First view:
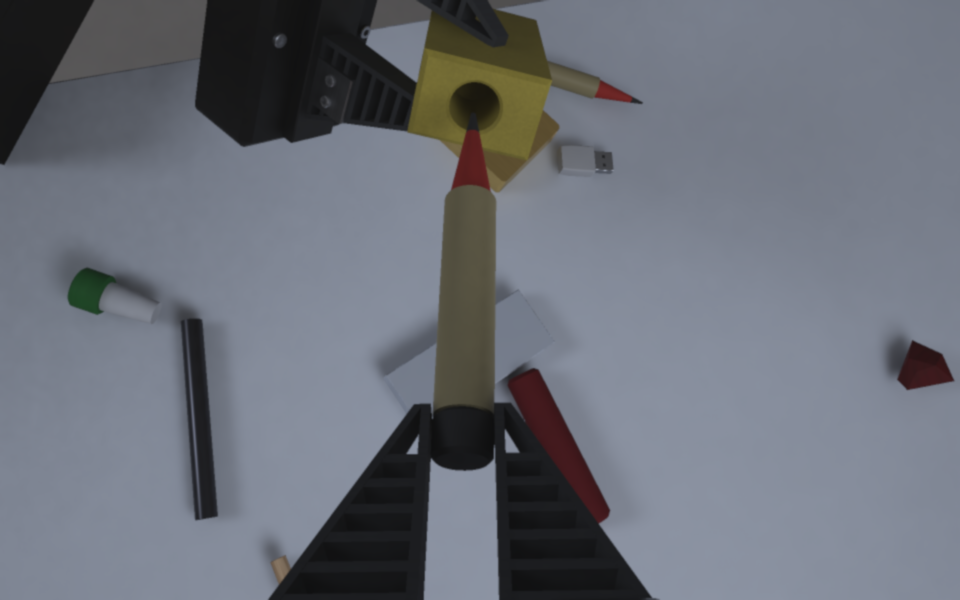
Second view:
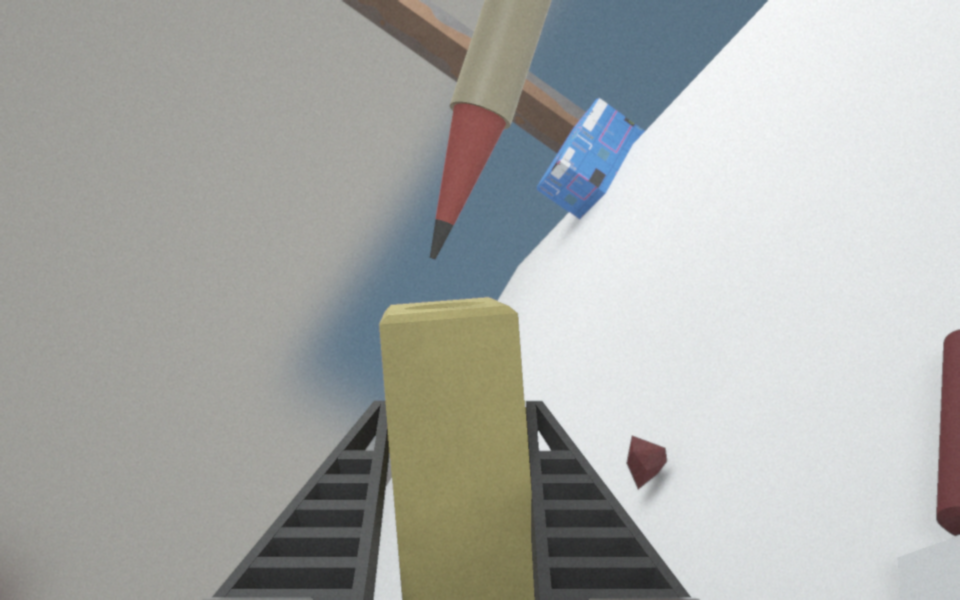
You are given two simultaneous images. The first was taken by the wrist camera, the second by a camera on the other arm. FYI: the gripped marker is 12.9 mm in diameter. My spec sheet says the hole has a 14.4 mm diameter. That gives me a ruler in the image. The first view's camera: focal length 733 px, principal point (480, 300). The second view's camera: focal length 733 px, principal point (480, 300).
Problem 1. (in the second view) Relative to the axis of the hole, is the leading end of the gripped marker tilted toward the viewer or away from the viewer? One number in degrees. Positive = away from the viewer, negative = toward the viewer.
-6
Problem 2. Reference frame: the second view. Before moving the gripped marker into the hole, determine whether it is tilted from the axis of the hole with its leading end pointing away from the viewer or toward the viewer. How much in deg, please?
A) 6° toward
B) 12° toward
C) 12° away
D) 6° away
A
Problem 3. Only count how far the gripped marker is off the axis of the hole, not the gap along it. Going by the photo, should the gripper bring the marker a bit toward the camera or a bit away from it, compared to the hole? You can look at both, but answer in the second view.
A bit away from the camera, 0.8 mm.
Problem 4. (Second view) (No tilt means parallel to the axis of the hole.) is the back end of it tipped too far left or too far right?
right
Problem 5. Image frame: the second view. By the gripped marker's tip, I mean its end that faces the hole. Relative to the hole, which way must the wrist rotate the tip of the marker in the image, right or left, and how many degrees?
Right, 23 degrees
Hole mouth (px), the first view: (474, 108)
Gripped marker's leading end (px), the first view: (473, 114)
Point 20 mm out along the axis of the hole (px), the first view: (474, 136)
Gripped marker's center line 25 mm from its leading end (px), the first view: (470, 185)
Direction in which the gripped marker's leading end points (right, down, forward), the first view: [0.02, -0.85, 0.53]
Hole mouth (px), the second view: (444, 305)
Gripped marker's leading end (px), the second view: (432, 258)
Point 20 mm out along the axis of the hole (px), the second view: (436, 205)
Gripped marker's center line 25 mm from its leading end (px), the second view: (471, 140)
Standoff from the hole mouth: 9.5 mm
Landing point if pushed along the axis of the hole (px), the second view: (436, 306)
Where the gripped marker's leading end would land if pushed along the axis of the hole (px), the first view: (473, 101)
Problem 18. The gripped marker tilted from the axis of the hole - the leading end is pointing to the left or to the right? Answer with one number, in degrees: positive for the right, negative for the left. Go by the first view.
+1
